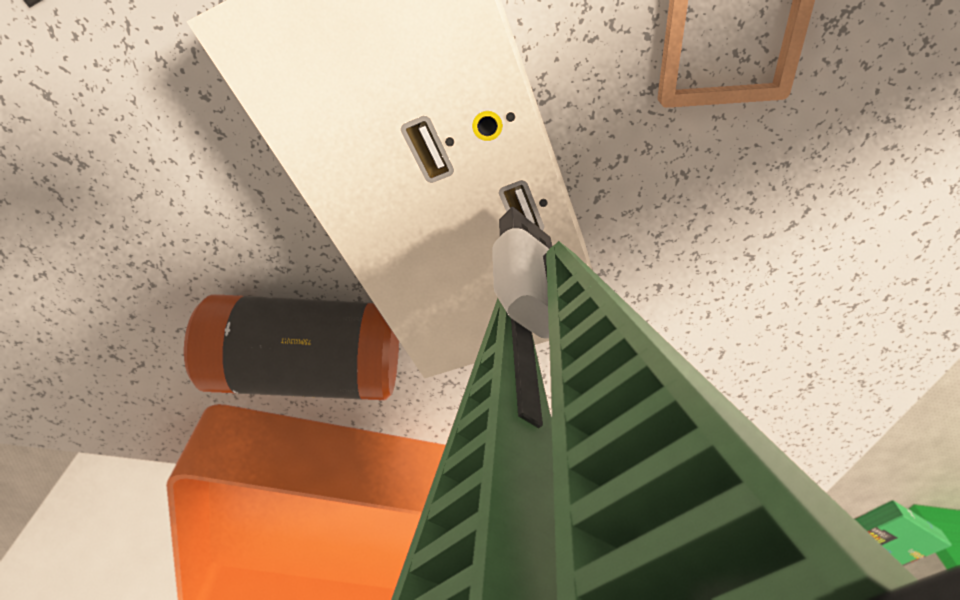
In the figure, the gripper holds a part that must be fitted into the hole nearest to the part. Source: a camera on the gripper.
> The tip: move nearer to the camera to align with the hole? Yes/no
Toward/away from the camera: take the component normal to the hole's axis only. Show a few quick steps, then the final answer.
Tip at [524, 228], hole at [521, 210]
Gap along the axis ≈ 7.4 mm
Pushed straight in, it lands at [522, 212]
Its miss has a component of 2.5 px further from the camera
Scale that way ≈ 3.82 px/mm
Offset = 2.5 / 3.82 = 0.7 mm
So: yes

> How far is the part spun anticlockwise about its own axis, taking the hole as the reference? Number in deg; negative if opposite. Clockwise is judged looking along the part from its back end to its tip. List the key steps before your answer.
Across its tip, its midline runs from [518, 235] to [531, 221]
Matched to the hole, that would run from [515, 231] to [534, 224]
So it's rolled about 27° anticlockwise
So: 27

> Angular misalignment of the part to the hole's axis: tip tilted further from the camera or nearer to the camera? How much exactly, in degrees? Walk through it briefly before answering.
If it were straight, the part would be seen about 30° from end-on
It's seen about 30° from end-on
Its back end leans 30 - 30 = 0°
So: 0°
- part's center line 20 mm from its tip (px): [531, 279]
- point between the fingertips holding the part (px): [535, 275]
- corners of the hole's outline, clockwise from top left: [502, 191], [522, 183], [540, 228], [521, 235]
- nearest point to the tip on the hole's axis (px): [524, 225]
